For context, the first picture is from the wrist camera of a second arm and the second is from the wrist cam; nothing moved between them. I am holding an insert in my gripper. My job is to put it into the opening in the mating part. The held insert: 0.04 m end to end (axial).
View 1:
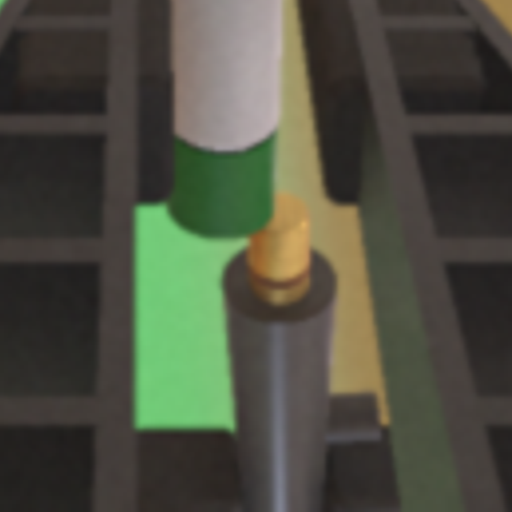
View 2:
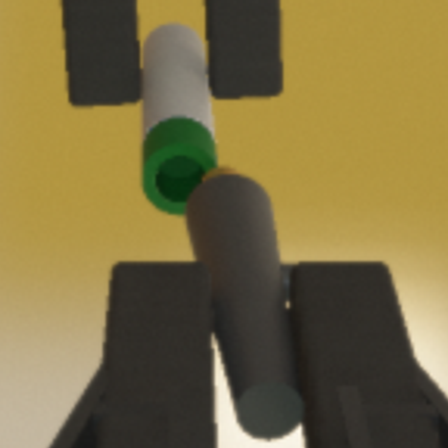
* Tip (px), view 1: [278, 212]
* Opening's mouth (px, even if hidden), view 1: [220, 202]
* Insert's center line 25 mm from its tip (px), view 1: [281, 466]
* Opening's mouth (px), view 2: [180, 180]
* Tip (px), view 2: [222, 185]
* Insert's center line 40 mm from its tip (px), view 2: [269, 409]
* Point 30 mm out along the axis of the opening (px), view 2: [189, 327]
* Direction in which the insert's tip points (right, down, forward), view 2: [-0.05, -0.33, 0.94]
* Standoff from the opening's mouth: 1.1 mm
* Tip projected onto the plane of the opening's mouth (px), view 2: [222, 181]
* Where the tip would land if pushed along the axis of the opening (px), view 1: [278, 199]
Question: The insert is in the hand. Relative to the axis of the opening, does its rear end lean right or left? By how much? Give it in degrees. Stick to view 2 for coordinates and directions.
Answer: Right, 2°
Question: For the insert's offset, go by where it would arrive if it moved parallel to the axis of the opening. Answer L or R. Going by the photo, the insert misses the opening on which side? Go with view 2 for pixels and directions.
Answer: R
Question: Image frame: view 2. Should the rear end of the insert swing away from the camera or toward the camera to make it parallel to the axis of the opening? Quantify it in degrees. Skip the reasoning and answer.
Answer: Toward, 1°
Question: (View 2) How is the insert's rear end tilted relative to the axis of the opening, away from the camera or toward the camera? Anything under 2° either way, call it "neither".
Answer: neither
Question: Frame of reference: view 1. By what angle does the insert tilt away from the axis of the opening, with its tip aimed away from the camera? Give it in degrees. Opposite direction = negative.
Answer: -1
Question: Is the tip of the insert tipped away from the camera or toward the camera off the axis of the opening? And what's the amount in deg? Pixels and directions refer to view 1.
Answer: Toward, 1°
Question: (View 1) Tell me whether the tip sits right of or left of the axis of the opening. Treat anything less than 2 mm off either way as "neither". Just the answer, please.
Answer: Right
